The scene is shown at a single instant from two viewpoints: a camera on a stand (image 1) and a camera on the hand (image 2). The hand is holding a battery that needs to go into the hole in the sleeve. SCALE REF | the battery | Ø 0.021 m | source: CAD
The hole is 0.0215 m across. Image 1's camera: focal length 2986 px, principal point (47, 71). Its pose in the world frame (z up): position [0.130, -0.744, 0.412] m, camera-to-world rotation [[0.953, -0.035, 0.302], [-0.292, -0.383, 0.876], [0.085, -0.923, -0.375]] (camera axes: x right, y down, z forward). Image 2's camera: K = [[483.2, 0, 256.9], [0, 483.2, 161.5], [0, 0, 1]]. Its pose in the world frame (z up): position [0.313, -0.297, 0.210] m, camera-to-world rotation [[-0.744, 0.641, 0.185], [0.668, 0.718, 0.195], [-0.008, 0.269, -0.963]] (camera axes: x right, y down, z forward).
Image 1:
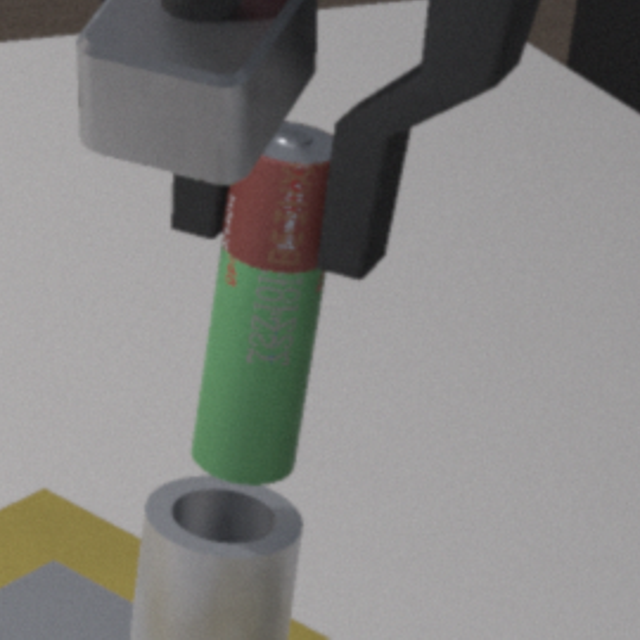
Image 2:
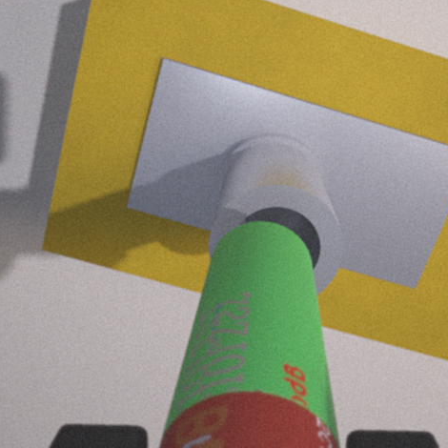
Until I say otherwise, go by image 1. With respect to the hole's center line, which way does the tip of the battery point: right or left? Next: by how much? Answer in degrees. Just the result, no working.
1° left

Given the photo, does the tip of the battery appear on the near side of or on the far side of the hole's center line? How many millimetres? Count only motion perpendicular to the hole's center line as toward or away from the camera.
4.3 mm to the near side
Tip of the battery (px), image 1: (242, 459)
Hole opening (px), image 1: (223, 515)
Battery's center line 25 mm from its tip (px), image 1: (259, 349)
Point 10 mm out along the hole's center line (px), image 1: (229, 472)
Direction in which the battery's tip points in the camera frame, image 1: [-0.11, 0.92, 0.38]
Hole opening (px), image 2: (275, 248)
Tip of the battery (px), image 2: (261, 267)
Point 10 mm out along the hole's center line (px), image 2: (277, 268)
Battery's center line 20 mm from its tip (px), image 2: (257, 325)
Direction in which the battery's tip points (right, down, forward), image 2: [0.03, -0.27, 0.96]
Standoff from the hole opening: 15.8 mm
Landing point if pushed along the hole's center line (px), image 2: (261, 235)
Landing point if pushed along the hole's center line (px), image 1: (234, 527)

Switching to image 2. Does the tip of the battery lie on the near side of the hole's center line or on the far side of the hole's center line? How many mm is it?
3.5 mm to the near side

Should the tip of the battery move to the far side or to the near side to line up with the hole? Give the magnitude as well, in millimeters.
3.5 mm to the far side
